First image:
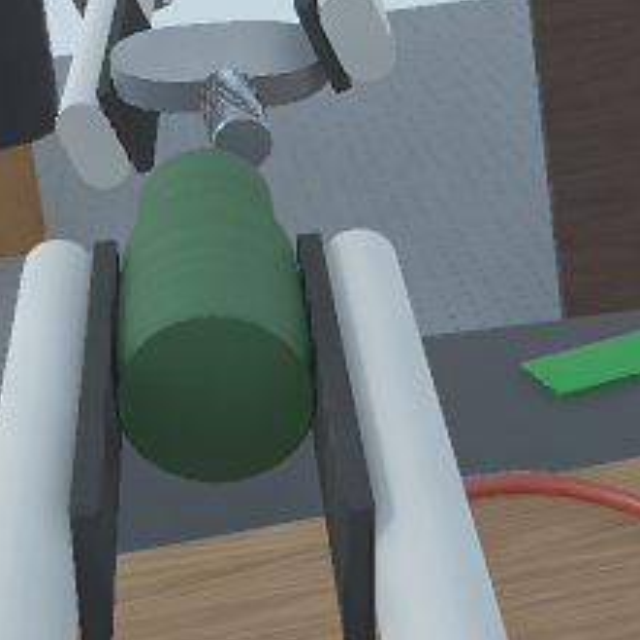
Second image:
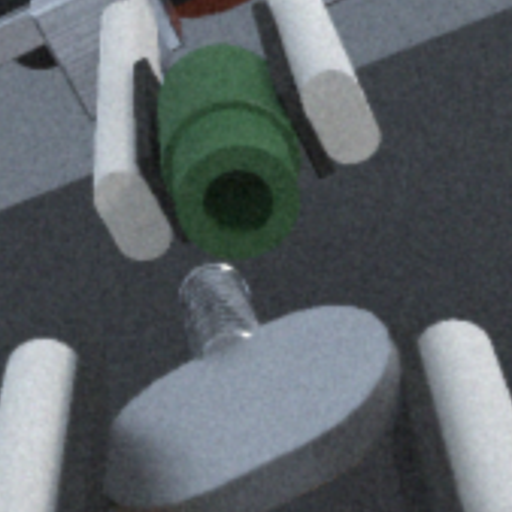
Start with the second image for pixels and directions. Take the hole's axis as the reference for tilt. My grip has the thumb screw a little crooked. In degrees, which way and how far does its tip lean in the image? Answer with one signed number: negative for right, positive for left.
4°
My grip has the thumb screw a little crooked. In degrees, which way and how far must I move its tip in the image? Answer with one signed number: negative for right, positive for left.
-4°
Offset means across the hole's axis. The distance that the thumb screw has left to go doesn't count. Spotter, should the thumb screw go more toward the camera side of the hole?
Yes
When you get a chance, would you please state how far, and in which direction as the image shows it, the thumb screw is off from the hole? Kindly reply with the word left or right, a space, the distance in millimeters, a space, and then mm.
left 4.5 mm
